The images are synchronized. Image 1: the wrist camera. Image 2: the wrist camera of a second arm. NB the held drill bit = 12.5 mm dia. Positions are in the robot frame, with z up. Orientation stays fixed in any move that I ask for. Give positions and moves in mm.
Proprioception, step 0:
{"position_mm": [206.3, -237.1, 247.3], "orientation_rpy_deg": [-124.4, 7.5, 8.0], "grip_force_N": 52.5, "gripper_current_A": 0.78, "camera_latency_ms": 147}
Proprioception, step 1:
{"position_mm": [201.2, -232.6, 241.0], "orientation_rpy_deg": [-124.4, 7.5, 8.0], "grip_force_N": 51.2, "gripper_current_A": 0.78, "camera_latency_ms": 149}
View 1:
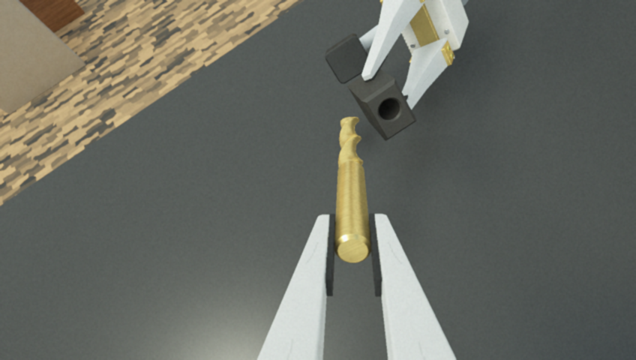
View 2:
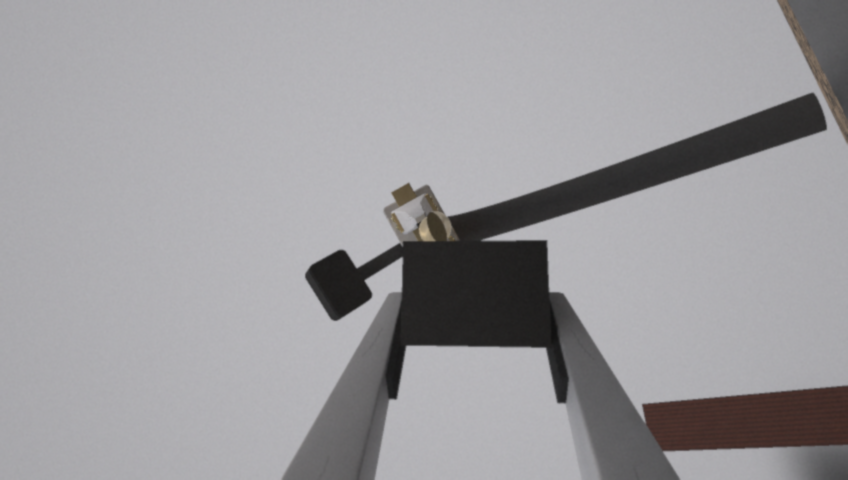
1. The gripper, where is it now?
[201.2, -232.6, 241.0]
